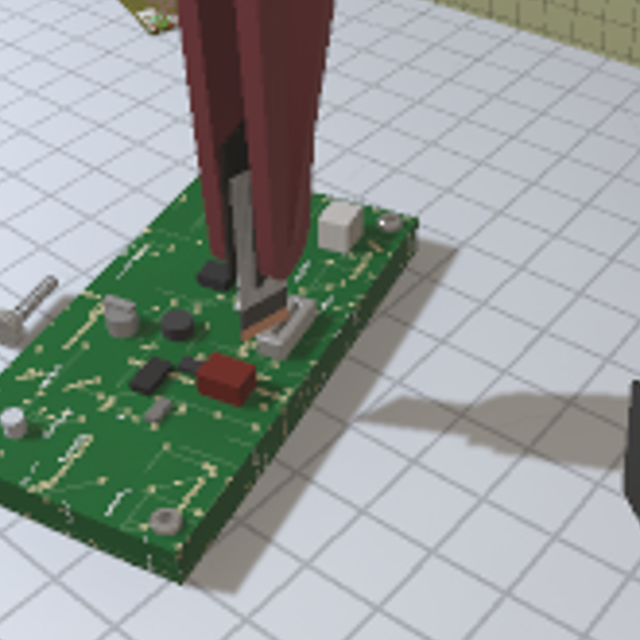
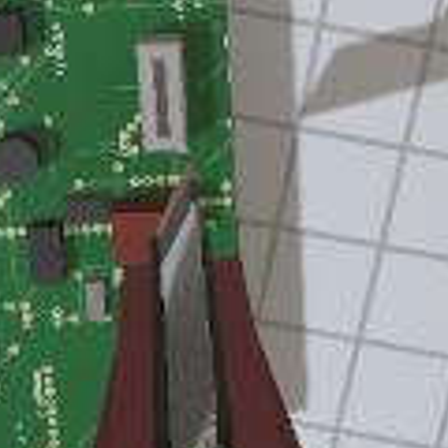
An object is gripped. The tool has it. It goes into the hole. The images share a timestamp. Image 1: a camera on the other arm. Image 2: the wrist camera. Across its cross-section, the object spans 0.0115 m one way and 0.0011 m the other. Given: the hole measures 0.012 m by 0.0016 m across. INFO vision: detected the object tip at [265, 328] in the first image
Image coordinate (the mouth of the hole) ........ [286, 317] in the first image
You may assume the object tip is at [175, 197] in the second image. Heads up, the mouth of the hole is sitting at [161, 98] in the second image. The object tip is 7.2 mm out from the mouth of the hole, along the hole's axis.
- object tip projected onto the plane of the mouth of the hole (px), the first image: [266, 353]
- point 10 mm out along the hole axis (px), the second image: [157, 122]
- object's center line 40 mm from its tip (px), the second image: [191, 396]

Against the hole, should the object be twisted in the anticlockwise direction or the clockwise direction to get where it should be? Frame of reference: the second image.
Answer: anticlockwise

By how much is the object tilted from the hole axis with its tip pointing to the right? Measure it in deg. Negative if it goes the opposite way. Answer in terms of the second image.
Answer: -6

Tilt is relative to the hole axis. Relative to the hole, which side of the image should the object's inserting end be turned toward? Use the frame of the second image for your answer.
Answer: Right
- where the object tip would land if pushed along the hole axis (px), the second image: [177, 177]

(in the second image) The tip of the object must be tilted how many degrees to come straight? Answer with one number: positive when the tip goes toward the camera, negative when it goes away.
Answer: -7°

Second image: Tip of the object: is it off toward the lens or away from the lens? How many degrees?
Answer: Toward the lens, 7°
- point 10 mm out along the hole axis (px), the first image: [284, 283]
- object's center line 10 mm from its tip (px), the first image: [263, 298]

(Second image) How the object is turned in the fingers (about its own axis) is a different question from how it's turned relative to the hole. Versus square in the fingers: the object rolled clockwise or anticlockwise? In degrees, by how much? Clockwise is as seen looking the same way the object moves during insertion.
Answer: clockwise, 27 degrees
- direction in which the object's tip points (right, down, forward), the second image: [-0.05, -0.33, 0.94]

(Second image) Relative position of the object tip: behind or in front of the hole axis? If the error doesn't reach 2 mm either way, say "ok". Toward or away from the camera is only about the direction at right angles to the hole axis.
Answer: behind
